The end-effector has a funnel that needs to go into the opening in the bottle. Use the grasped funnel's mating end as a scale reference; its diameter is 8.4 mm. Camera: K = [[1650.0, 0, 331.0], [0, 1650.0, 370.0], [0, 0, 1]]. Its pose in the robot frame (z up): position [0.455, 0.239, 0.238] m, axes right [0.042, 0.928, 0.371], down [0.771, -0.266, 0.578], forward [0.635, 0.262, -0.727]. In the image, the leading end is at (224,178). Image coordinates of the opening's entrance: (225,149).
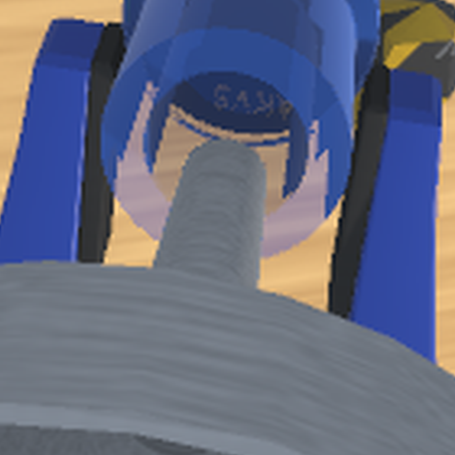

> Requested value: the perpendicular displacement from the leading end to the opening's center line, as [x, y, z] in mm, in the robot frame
[-1.8, 0.2, -0.2]
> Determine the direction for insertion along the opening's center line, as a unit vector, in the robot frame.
[0.16, 0.38, -0.91]
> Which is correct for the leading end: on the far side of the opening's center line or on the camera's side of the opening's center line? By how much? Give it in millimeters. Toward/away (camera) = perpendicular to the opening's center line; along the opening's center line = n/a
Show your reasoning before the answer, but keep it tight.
Leading end at (224,178), opening at (225,149)
Gap along the axis ≈ 1.5 mm
Pushed straight in, it lands at (226,170)
Its miss has a component of 20.5 px away from the camera
Scale that way ≈ 11.66 px/mm
Offset = 20.5 / 11.66 = 1.8 mm
Final answer: Far side, 1.8 mm
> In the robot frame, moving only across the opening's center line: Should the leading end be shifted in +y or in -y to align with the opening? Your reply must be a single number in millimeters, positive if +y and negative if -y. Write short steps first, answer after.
Move right ≈ -0.3 mm, along [0.25, 0.88, 0.41]
Move away from the camera ≈ -1.8 mm, along [0.96, -0.29, 0.05]
y: -0.3 × 0.88 + -1.8 × -0.29 = 0.3 mm
Final answer: 0.3
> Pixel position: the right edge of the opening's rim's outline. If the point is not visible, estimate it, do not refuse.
(306,166)
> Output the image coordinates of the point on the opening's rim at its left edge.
(144,132)
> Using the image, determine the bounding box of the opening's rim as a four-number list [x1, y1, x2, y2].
[143, 71, 308, 224]
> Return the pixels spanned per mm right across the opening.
12.7
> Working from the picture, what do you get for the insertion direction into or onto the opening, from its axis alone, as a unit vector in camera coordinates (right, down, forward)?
[0.02, -0.50, 0.86]
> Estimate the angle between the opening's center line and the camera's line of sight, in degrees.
23°
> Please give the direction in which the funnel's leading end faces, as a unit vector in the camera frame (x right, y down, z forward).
[0.02, -0.50, 0.86]
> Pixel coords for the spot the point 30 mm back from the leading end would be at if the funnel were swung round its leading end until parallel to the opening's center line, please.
(186,371)
